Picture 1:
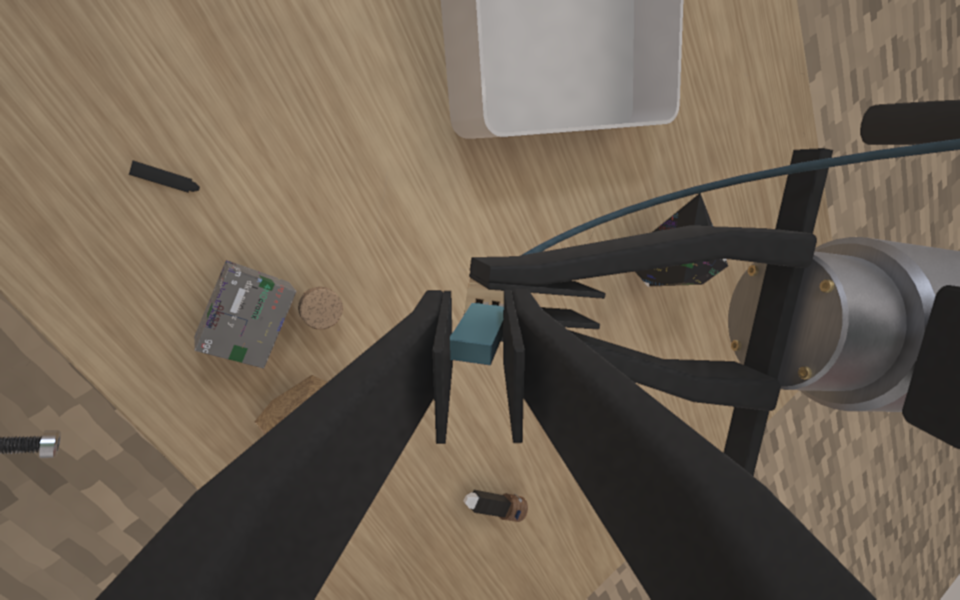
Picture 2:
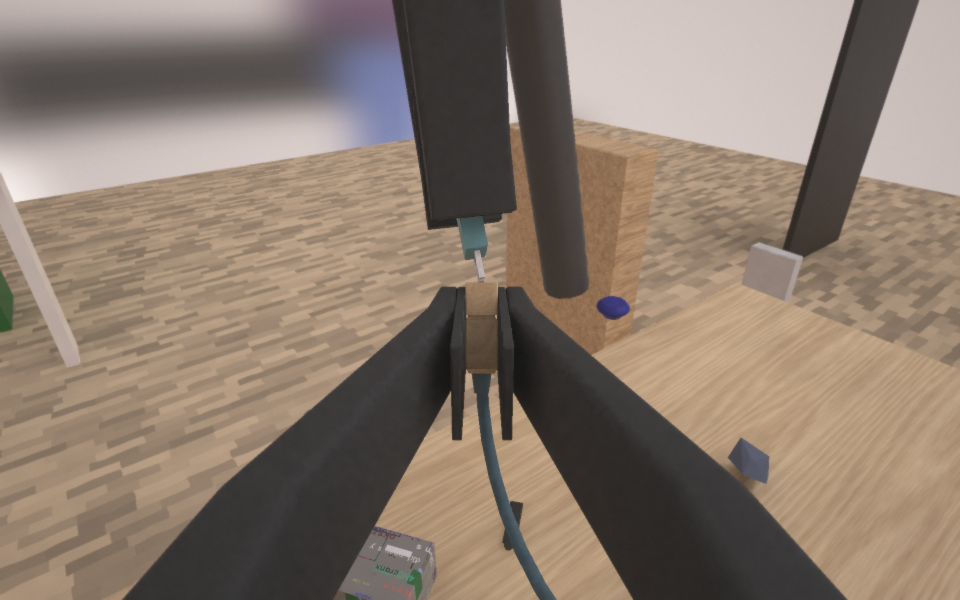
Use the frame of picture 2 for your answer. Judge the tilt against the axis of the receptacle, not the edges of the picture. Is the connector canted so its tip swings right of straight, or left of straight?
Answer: Right

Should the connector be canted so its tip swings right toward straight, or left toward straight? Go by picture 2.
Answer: Left

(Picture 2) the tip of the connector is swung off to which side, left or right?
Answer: right

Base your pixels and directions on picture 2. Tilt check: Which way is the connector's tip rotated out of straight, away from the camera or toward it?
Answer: The tip is rotated 9.9° toward the camera.

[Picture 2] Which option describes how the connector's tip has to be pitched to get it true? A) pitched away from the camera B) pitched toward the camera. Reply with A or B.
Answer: A

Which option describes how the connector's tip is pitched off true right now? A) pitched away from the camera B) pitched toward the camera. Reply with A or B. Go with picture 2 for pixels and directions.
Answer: B

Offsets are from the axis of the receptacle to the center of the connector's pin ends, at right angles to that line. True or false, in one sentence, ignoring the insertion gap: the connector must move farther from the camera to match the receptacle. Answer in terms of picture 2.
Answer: True, it must move farther from the camera.
